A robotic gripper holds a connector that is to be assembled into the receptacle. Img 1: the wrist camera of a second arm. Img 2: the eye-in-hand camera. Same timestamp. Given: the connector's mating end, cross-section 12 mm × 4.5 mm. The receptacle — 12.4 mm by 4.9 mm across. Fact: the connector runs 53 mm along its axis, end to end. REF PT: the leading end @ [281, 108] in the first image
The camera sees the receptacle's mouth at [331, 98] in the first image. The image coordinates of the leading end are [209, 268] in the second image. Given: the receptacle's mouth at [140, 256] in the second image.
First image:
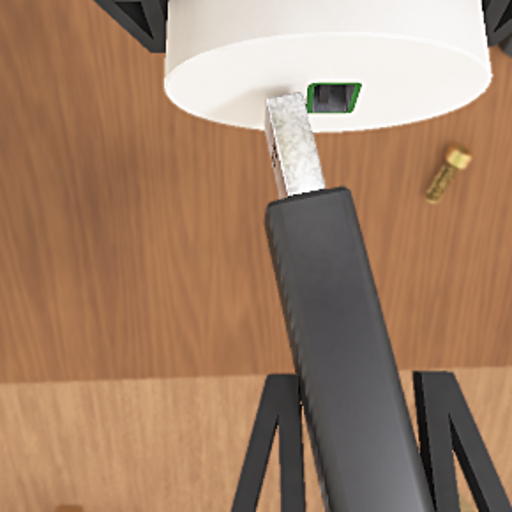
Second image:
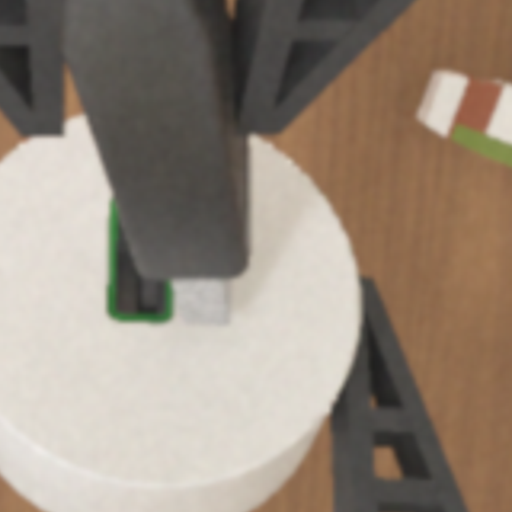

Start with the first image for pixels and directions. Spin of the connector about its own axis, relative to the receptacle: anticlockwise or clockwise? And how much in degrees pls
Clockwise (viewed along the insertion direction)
3° clockwise
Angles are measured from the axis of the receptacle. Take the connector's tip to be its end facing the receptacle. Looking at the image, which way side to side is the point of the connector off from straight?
Left
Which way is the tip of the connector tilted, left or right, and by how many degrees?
Left, 12 degrees
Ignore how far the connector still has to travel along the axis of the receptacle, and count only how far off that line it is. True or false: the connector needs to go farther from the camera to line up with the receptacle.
True
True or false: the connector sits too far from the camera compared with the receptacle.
False
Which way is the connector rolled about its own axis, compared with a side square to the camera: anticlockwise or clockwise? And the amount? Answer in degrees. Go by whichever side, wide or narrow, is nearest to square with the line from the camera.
6° clockwise
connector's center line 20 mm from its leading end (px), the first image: [320, 271]
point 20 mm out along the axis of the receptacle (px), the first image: [339, 260]
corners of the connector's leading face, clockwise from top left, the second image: [188, 213], [233, 213], [231, 326], [183, 326]
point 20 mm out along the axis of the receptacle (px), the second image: [154, 154]
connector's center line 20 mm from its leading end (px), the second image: [184, 166]
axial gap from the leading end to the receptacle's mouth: 0.17 cm
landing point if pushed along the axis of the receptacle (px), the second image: [207, 276]
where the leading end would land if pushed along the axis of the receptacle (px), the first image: [281, 95]
